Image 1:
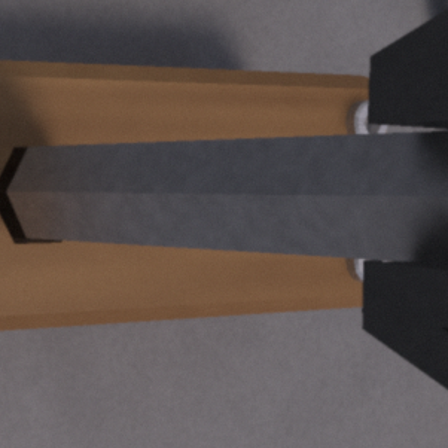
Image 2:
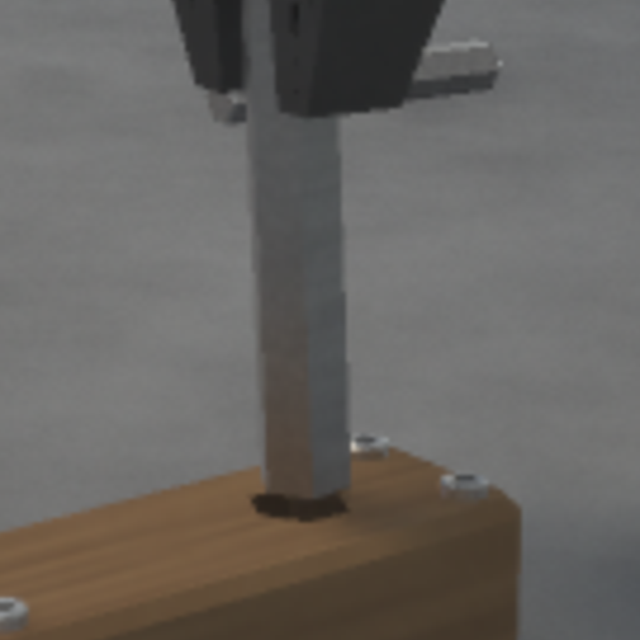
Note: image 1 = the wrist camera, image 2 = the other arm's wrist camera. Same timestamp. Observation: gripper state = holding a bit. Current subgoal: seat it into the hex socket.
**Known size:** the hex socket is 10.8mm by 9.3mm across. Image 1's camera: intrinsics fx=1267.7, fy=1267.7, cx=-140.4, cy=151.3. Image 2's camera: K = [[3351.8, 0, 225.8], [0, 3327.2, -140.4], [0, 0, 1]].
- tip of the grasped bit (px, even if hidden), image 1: (44, 192)
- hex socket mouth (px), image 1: (38, 194)
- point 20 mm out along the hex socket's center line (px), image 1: (173, 200)
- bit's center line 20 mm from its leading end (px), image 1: (200, 194)
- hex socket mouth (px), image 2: (299, 504)
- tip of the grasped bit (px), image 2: (305, 485)
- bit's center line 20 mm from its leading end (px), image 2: (299, 300)
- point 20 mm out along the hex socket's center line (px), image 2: (304, 315)
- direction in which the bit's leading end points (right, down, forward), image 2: [0.04, 0.97, 0.22]
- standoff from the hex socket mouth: 2.0 mm
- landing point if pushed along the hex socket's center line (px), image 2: (305, 503)
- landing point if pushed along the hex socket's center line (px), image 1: (32, 192)
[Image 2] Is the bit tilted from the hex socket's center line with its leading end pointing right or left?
right
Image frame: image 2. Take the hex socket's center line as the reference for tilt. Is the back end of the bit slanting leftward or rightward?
It slants leftward.
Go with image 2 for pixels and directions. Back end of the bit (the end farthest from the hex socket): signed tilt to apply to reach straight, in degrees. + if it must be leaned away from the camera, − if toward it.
4°
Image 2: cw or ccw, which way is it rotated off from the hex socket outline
cw
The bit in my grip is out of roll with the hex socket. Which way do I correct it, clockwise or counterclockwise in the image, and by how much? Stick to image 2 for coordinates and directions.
Counterclockwise, by 2°.
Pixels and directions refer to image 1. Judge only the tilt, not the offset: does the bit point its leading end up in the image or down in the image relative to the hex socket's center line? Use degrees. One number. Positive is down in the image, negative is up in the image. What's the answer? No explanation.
1
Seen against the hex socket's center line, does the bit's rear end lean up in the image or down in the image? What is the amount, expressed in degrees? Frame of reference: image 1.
up, 1°
